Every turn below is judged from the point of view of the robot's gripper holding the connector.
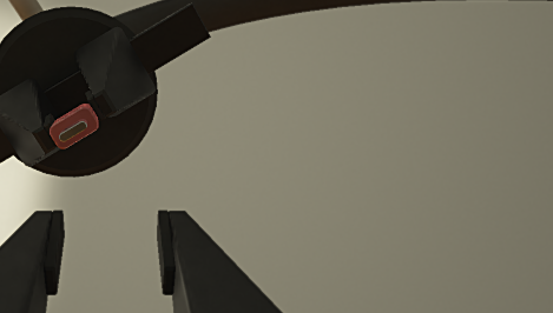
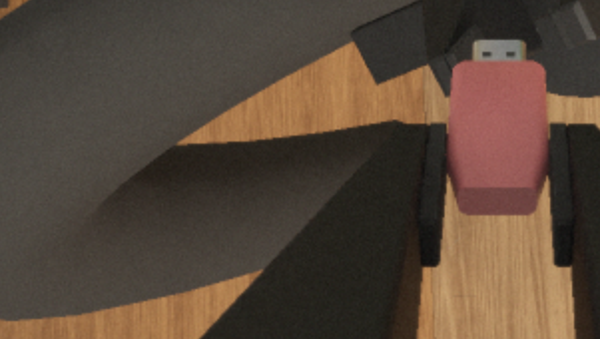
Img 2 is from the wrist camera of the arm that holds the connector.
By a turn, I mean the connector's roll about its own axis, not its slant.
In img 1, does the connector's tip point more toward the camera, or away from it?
Toward
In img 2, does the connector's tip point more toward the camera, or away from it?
Away
